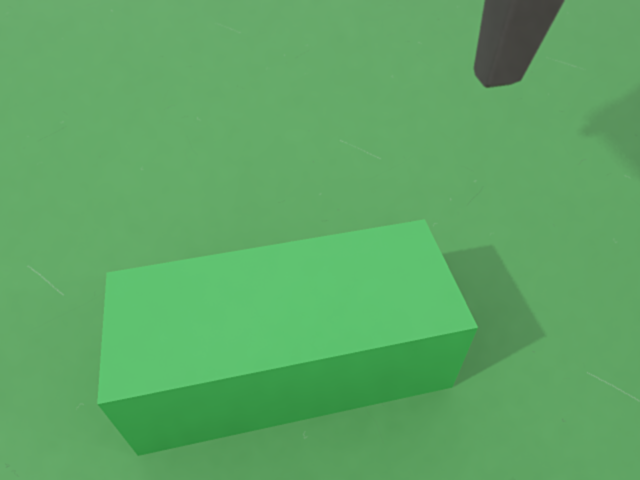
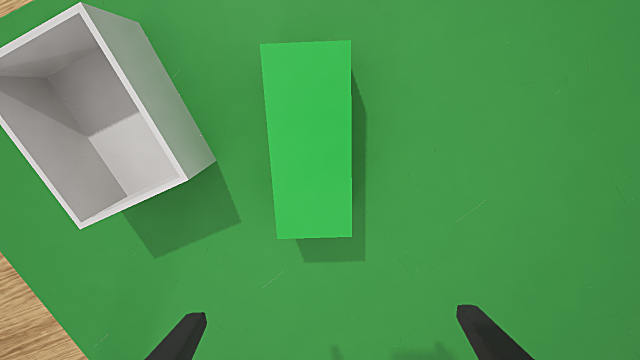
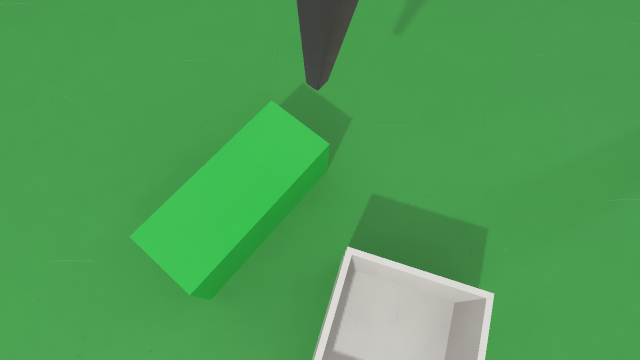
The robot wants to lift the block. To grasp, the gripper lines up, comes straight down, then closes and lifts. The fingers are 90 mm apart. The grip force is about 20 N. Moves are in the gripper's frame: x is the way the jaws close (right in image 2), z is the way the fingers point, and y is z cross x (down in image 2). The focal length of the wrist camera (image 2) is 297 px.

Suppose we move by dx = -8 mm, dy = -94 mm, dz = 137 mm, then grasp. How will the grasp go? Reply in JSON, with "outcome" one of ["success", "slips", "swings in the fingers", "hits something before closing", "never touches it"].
{"outcome": "success"}

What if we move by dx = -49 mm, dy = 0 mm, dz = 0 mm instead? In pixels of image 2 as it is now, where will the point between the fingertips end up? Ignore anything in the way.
(194, 318)

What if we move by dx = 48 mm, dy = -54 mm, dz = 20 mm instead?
(454, 150)

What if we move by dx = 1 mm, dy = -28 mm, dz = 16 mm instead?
(329, 224)

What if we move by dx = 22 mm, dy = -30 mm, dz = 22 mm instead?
(382, 211)

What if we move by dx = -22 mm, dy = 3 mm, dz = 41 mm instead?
(283, 259)

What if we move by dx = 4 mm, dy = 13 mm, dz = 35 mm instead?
(338, 283)

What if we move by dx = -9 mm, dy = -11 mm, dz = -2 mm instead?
(303, 292)
